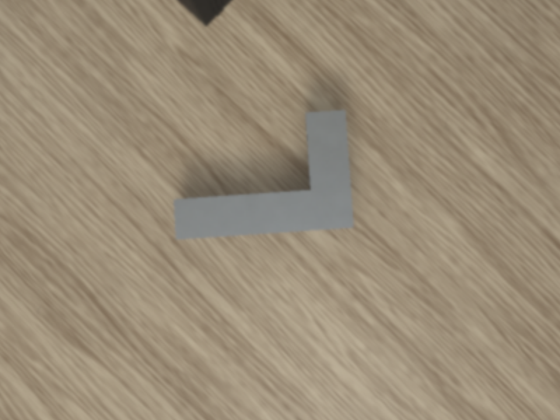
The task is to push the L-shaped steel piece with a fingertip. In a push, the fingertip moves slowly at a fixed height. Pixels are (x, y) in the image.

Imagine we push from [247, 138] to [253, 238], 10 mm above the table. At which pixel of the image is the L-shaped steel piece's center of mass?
[284, 194]

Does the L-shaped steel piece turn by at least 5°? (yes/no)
yes
